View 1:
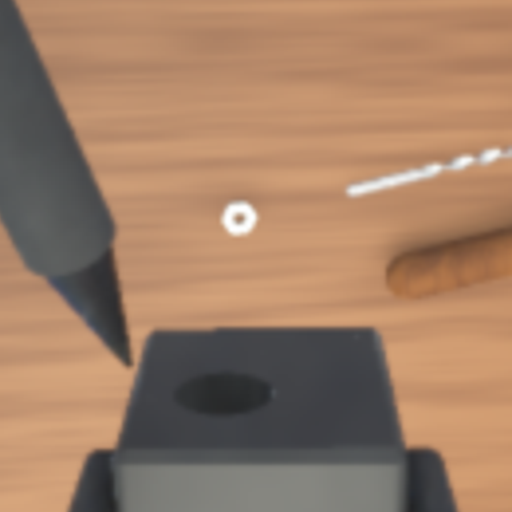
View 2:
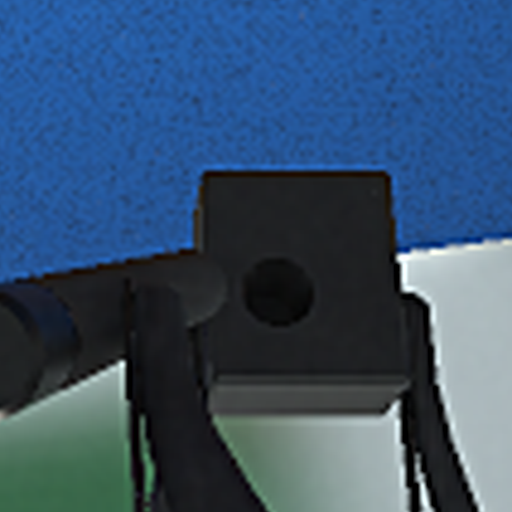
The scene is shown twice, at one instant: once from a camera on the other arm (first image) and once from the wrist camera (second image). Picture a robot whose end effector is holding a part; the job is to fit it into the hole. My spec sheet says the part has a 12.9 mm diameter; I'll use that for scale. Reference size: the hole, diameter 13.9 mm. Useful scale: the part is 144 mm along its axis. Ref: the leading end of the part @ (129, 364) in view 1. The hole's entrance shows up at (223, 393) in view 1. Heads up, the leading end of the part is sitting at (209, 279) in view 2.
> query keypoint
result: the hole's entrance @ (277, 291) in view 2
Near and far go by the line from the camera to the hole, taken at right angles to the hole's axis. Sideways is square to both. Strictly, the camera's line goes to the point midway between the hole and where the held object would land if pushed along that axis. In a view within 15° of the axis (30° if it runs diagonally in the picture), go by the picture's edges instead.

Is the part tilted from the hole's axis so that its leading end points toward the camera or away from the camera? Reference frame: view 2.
away
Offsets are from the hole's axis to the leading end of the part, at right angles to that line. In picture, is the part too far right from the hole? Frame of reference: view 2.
No
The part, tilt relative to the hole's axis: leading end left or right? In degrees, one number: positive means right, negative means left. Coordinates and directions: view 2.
6
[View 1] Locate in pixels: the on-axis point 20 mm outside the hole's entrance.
(219, 258)
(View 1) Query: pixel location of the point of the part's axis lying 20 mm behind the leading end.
(78, 260)
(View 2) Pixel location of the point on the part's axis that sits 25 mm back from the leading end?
(187, 286)
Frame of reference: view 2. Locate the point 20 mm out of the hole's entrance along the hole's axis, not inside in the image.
(291, 256)
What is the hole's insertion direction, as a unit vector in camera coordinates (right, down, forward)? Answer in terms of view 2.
[0.06, 0.43, 0.90]
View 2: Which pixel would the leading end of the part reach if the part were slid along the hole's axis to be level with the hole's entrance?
(208, 285)
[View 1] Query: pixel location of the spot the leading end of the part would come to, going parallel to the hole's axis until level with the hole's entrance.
(130, 390)
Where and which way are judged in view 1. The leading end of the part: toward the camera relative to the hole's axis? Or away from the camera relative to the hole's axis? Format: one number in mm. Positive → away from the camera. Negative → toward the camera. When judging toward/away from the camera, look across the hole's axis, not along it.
2.6
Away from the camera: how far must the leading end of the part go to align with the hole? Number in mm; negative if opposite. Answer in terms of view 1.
-2.6
